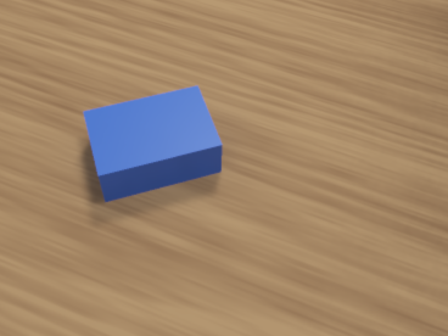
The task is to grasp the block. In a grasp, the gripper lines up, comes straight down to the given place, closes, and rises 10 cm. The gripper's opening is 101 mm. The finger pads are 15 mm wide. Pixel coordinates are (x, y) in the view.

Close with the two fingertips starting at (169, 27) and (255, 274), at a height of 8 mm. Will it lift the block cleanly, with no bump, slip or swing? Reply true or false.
true
